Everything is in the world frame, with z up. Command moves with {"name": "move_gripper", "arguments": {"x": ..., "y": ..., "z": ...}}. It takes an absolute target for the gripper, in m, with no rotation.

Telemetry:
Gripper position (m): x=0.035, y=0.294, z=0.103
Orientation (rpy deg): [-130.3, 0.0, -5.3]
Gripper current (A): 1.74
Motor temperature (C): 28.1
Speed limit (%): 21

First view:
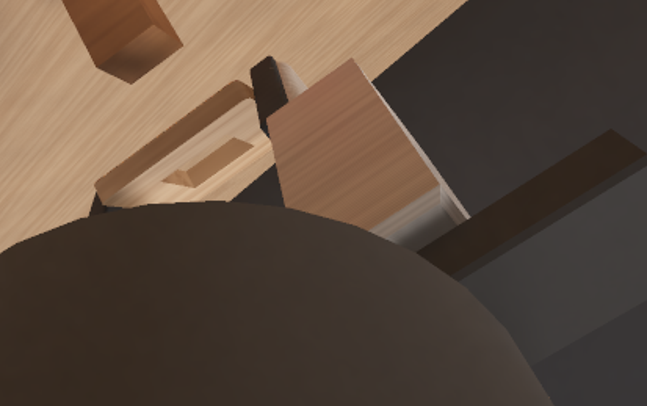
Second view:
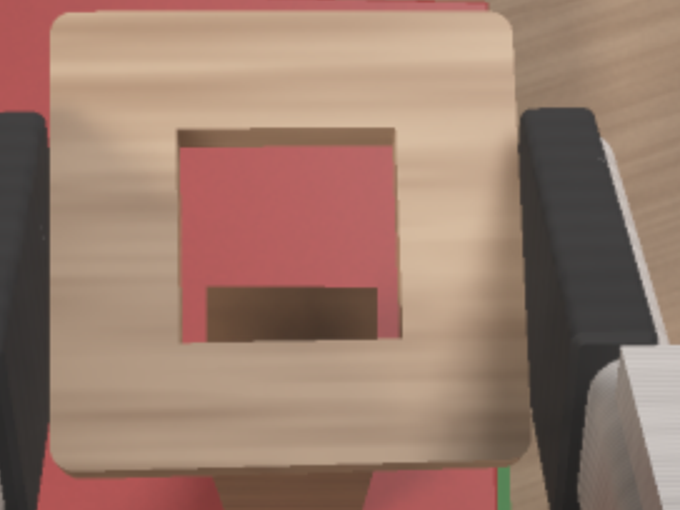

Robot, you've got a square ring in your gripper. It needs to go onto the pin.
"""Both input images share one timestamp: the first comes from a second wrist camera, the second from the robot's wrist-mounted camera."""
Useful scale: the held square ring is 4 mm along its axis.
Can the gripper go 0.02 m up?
{"name": "move_gripper", "arguments": {"x": 0.035, "y": 0.294, "z": 0.123}}
